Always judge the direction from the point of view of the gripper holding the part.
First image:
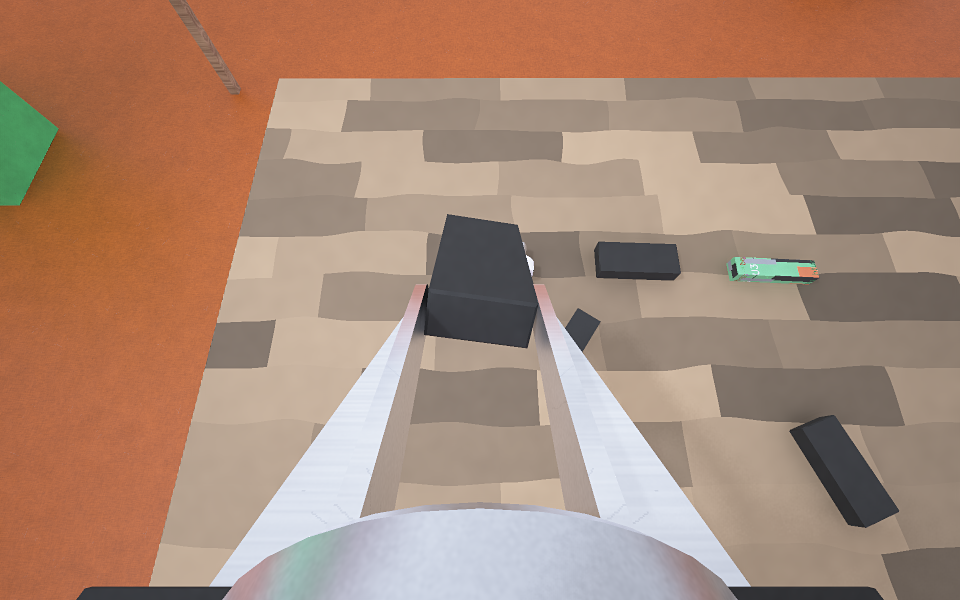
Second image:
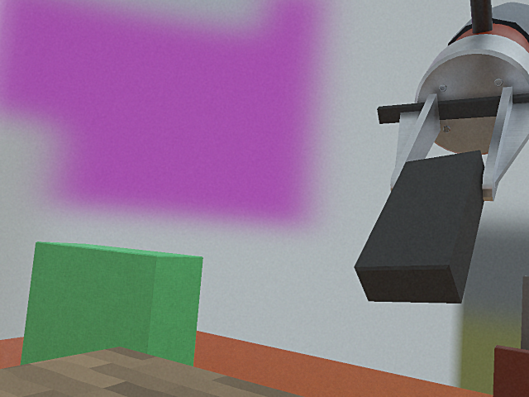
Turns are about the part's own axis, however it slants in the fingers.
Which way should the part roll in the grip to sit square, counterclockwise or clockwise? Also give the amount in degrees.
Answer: Counterclockwise, 8.8°

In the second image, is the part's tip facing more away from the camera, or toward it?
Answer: Toward
